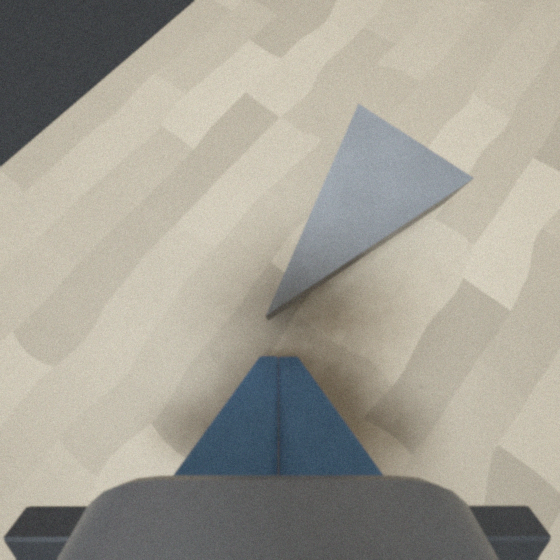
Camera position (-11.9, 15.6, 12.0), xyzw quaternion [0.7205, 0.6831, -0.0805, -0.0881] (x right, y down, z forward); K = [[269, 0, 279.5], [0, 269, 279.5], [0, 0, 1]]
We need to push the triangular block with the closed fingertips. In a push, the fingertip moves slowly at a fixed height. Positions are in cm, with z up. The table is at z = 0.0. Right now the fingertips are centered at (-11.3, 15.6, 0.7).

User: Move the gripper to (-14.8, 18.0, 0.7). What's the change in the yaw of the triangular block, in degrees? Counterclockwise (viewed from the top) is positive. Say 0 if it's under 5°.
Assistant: -7
